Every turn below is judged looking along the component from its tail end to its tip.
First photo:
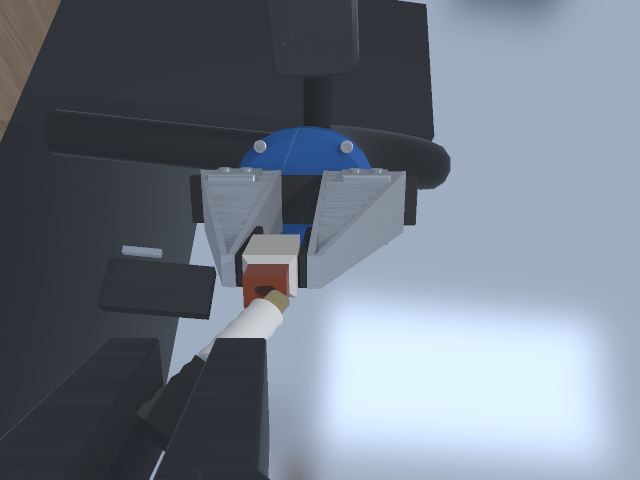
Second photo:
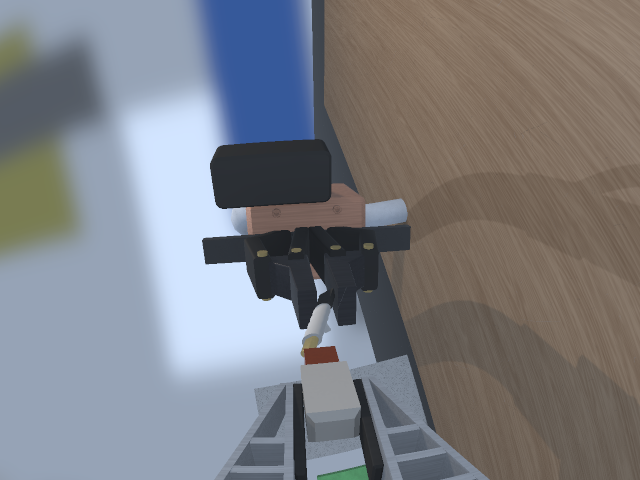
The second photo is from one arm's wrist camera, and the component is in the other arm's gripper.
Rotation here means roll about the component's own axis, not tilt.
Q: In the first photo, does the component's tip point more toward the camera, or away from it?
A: away
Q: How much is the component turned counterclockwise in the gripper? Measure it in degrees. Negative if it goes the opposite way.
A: -31.1
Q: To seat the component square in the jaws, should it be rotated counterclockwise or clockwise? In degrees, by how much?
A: 31.1 deg counterclockwise
